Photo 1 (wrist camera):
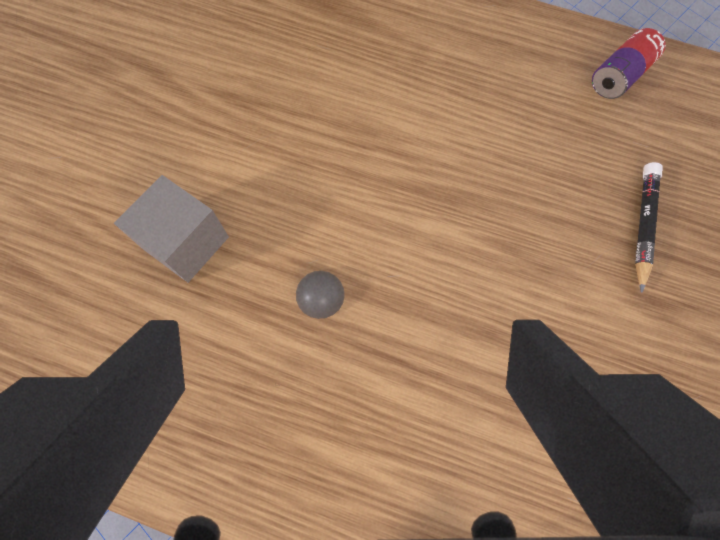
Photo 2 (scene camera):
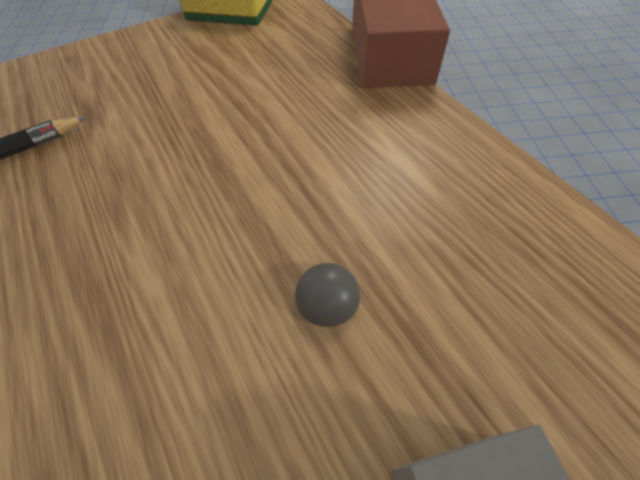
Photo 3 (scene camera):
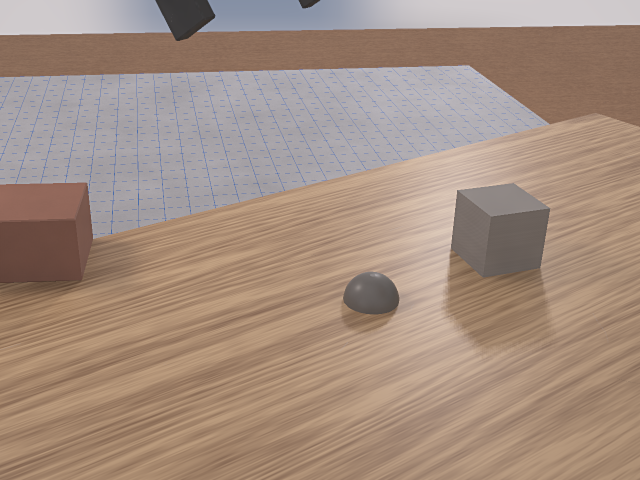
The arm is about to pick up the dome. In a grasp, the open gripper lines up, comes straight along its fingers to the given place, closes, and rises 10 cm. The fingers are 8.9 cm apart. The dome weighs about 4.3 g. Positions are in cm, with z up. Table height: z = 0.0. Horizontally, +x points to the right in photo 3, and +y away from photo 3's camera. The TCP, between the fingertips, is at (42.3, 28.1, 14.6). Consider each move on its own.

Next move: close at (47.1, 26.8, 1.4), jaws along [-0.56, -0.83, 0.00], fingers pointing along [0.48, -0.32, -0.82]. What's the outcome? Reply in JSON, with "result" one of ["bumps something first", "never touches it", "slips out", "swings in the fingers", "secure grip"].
{"result": "never touches it"}

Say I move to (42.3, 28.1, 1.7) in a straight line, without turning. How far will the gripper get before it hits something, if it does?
All the way

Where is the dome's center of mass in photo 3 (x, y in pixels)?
(371, 290)

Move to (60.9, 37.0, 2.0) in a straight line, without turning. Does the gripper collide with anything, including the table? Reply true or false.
true

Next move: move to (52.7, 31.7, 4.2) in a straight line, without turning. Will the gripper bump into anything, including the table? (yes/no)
no

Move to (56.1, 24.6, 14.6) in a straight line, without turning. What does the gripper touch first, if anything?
Nothing
